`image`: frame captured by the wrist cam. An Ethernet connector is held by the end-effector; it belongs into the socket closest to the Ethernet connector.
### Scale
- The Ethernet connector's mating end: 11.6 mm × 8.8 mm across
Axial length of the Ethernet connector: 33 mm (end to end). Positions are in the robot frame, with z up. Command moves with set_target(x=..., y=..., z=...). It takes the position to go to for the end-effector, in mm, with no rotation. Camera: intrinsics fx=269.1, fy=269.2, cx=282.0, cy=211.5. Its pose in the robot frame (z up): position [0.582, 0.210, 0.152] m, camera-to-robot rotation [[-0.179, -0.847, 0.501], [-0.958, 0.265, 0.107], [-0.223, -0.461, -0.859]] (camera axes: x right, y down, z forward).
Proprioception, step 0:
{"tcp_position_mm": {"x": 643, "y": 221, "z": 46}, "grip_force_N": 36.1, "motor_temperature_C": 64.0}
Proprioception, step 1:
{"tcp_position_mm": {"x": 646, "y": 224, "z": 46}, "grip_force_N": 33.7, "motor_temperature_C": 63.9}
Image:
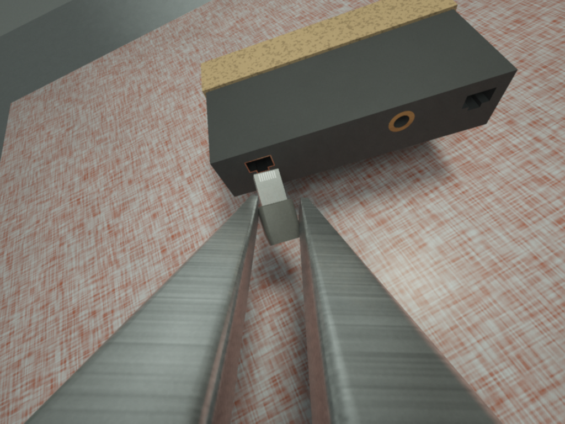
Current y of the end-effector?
224 mm
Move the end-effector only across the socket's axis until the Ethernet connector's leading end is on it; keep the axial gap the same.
set_target(x=646, y=226, z=46)
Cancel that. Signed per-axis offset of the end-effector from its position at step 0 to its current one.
{"x": 3, "y": 3, "z": 0}
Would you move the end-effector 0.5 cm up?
set_target(x=646, y=224, z=51)
